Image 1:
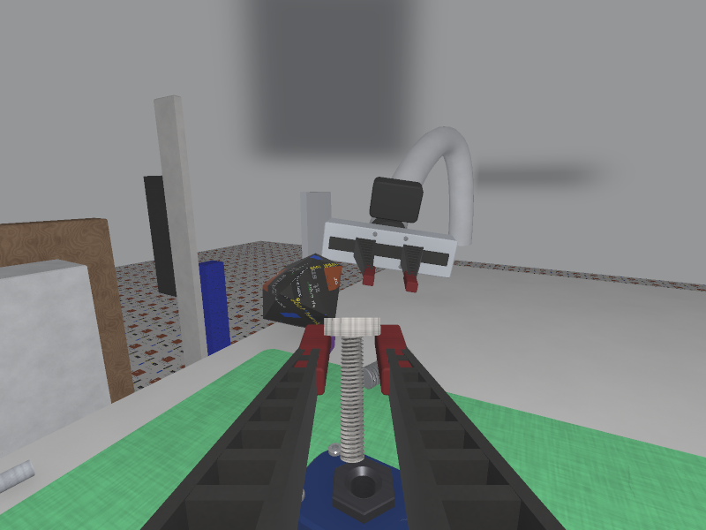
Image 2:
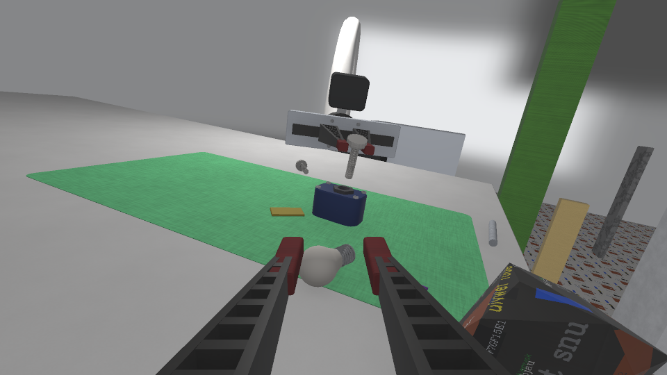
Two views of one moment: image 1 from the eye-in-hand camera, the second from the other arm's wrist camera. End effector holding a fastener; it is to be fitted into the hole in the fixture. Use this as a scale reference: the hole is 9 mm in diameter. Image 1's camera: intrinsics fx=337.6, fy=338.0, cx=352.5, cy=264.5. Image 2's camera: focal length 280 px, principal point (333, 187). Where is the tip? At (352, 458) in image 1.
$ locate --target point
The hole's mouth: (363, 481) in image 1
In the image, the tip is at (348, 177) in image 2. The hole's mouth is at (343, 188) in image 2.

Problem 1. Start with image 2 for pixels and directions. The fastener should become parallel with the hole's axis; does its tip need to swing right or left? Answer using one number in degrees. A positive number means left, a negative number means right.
-3
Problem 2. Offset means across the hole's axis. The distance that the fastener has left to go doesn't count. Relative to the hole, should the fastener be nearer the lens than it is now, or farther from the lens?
Nearer
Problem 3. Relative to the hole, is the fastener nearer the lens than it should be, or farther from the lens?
Farther
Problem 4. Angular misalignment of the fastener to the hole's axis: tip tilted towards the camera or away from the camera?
Away
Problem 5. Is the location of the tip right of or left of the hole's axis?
Right
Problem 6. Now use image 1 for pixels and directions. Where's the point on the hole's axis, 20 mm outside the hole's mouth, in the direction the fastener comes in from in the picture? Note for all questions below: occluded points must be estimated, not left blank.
(363, 429)
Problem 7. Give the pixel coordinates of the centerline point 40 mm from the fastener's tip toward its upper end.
(352, 330)
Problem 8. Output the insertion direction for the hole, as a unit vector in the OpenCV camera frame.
[0.00, 0.98, 0.22]
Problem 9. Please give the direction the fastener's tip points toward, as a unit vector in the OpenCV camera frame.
[0.00, 0.99, -0.16]
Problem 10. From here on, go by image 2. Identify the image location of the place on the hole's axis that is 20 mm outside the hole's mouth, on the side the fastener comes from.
(346, 169)
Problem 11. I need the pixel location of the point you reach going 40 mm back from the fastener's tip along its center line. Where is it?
(356, 142)
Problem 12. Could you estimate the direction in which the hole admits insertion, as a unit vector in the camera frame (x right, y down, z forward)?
[-0.14, 0.95, 0.28]
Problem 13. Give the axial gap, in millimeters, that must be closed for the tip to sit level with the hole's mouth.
11.6 mm
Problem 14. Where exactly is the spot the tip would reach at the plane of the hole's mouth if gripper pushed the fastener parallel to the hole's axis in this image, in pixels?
(346, 187)
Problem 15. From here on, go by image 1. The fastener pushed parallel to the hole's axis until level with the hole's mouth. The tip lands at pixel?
(352, 488)
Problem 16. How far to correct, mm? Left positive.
-3.6 mm
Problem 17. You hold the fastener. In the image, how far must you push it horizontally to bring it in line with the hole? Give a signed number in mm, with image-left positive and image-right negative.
-3.6 mm
